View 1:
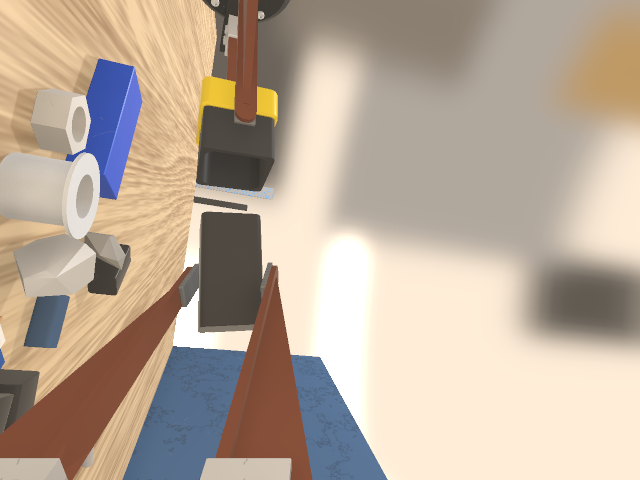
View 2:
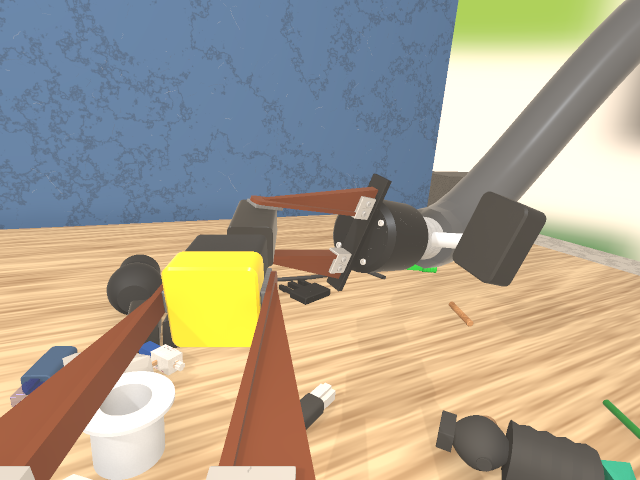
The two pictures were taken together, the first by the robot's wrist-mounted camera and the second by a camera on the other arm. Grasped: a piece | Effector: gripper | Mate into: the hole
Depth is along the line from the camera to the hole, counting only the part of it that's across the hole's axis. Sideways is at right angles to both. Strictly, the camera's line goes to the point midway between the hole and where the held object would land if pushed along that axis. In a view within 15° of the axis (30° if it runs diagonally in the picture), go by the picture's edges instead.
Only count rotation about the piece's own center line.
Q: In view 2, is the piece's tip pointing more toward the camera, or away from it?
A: toward

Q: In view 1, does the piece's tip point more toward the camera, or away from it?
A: away

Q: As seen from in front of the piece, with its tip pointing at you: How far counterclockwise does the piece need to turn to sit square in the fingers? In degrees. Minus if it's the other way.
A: -20
